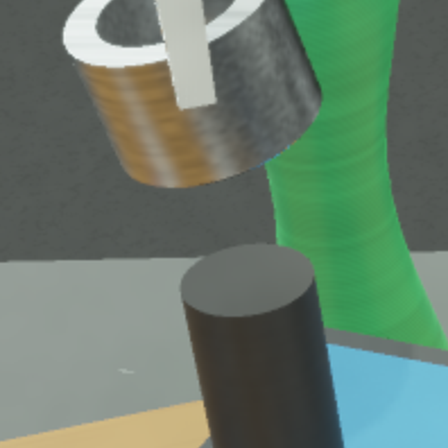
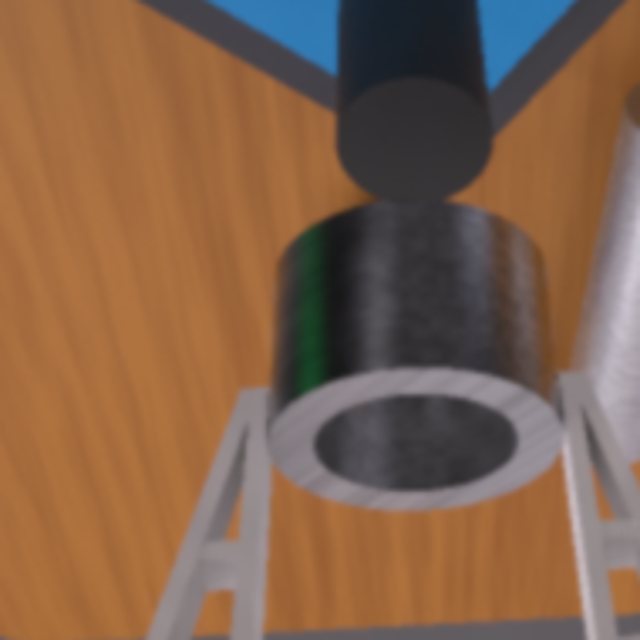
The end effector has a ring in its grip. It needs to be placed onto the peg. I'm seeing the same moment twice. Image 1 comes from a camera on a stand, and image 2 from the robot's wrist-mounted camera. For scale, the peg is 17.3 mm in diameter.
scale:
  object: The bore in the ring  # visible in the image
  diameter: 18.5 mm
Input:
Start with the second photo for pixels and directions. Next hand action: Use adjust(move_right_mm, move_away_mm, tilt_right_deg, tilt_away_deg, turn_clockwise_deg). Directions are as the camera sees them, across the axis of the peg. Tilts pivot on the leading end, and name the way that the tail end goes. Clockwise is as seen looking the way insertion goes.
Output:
adjust(0.9, 0.5, 1, -11, 0)
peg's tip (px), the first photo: [247, 279]
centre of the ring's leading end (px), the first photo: [221, 126]
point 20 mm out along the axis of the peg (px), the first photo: [222, 146]
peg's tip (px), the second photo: [414, 143]
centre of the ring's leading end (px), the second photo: [411, 282]
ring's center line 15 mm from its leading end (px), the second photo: [415, 416]
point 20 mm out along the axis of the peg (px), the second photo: [420, 268]
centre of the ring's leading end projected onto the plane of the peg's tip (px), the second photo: [406, 140]
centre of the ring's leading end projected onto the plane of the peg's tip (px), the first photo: [249, 275]
